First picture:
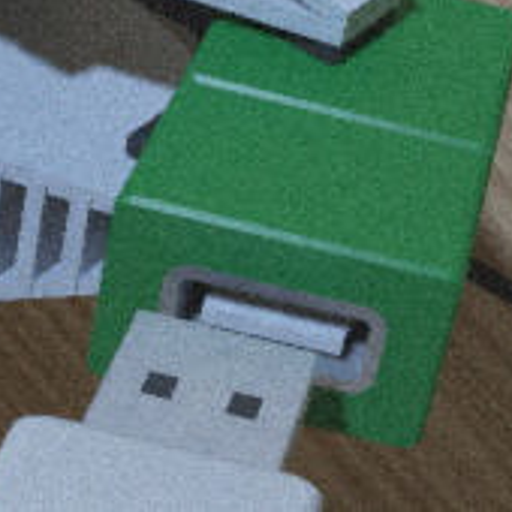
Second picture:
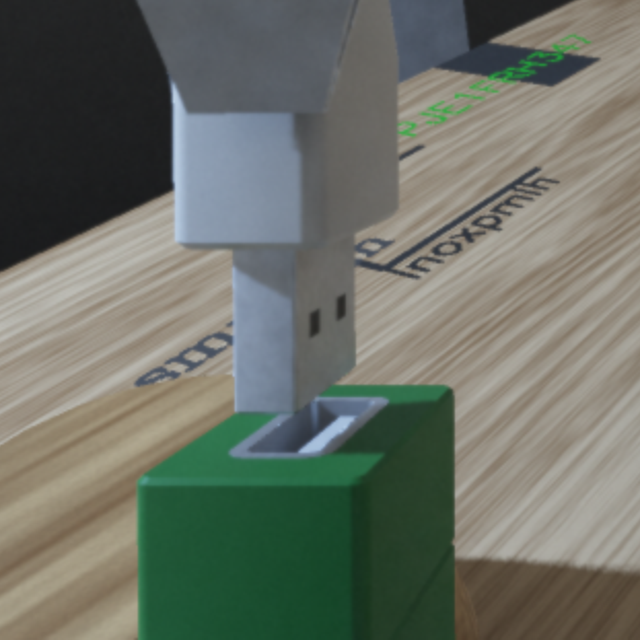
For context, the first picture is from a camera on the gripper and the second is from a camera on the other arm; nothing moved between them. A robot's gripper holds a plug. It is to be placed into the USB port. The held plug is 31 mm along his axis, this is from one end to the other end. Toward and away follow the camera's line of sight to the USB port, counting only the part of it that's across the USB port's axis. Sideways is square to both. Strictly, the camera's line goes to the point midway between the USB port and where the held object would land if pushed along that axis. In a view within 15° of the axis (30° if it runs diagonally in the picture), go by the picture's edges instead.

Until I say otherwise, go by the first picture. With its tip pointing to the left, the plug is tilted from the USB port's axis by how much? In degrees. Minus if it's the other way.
-1
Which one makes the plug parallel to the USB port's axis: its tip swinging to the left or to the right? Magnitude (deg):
1 degree left
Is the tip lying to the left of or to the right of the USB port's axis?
Left
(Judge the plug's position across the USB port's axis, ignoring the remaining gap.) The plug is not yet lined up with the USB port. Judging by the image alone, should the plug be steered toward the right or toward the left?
Toward the right
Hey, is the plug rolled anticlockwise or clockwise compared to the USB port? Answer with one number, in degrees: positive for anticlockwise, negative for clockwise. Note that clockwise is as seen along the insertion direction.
0
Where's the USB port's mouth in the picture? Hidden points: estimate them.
[270, 329]
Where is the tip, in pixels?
[224, 354]
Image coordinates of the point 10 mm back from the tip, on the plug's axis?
[173, 478]
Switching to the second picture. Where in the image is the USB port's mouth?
[314, 425]
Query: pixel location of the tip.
[299, 390]
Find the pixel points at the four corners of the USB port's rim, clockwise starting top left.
[243, 453], [312, 401], [376, 401], [317, 453]
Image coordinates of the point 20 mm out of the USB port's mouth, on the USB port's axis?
[313, 164]
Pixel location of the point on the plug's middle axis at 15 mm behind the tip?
[297, 190]
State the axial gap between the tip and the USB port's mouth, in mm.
3.3
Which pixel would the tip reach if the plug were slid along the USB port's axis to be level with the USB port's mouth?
[299, 434]
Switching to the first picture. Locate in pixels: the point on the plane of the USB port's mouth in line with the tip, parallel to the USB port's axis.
[239, 318]
